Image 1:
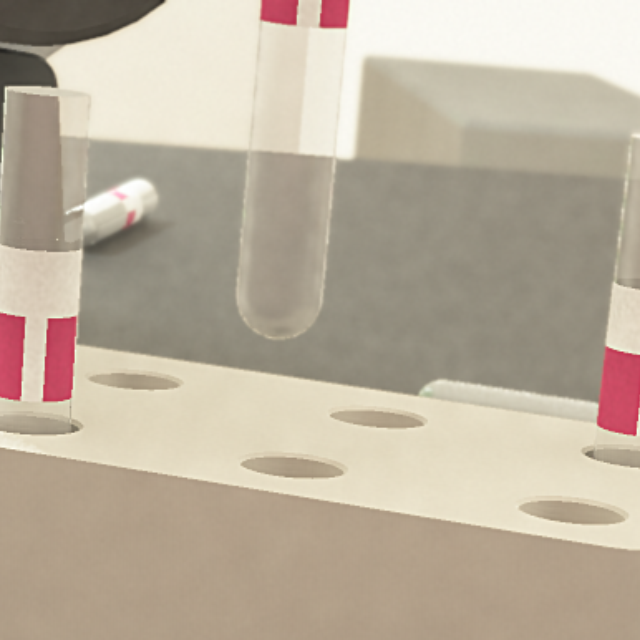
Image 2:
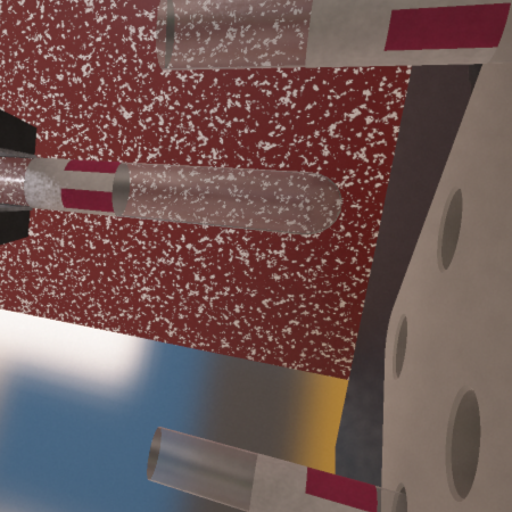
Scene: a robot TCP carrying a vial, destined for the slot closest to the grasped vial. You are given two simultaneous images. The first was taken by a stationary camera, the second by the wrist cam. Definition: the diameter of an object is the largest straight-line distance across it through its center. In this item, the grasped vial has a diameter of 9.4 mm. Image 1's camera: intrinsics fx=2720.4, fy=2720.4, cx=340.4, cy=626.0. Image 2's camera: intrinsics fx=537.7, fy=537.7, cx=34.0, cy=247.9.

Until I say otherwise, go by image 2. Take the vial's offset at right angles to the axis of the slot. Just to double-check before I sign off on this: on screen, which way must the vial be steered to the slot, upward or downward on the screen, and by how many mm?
Downward, 2.0 mm
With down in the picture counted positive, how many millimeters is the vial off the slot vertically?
-2.0 mm
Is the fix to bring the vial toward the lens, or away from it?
Away from the lens, 2.8 mm.
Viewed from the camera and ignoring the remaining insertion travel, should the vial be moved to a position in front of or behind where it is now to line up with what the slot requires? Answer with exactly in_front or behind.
behind
